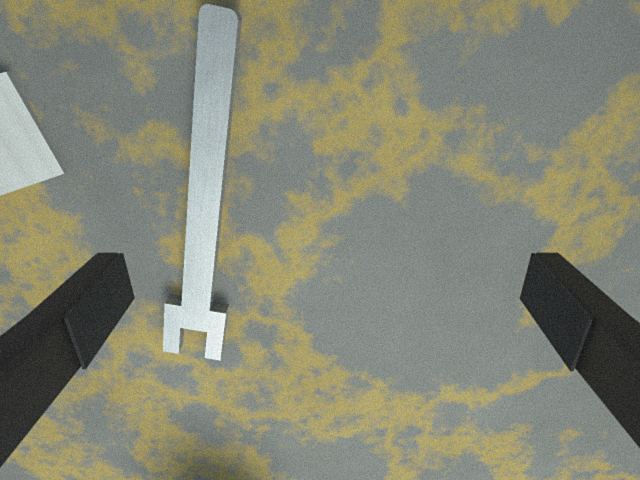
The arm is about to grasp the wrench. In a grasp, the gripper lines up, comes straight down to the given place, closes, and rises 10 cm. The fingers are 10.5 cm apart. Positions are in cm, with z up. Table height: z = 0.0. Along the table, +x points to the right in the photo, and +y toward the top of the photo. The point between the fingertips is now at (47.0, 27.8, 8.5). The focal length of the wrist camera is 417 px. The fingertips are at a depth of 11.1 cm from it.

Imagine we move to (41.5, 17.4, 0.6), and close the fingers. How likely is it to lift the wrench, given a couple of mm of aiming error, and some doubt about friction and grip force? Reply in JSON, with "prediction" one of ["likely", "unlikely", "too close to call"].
{"prediction": "too close to call"}

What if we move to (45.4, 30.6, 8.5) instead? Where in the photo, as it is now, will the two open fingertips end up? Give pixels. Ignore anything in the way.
(36, 175) and (482, 174)

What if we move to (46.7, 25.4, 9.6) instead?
(120, 369) and (510, 371)

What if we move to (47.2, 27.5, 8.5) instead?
(136, 282) and (528, 283)
